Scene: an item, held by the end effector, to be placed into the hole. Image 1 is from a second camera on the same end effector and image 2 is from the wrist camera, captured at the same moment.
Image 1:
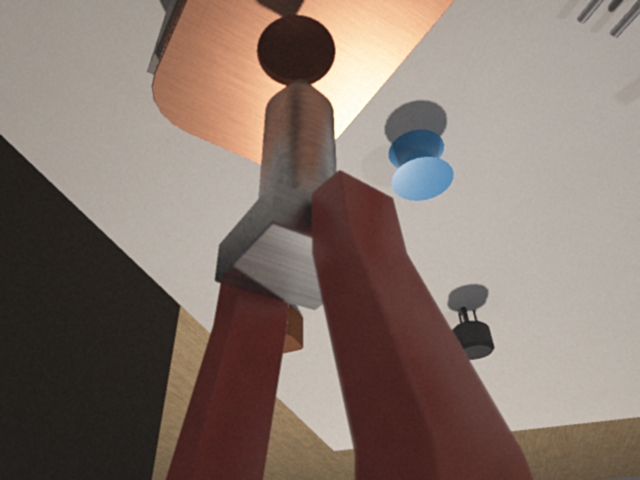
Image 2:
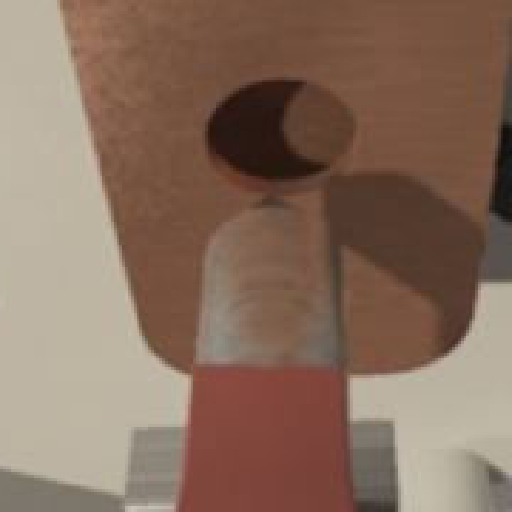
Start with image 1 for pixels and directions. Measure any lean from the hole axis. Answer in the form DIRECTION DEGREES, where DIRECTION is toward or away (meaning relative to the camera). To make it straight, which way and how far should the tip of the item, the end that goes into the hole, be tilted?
away 4.0
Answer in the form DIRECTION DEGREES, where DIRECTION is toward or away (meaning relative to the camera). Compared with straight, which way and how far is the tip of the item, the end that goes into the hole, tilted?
toward 4.0
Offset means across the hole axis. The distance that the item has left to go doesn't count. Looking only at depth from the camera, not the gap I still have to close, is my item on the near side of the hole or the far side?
It's on the far side.
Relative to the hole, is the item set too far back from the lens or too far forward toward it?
Too far back from the lens, 0.7 mm.
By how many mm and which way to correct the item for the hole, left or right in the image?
1.2 mm left
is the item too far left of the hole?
no
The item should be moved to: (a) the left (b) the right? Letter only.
a
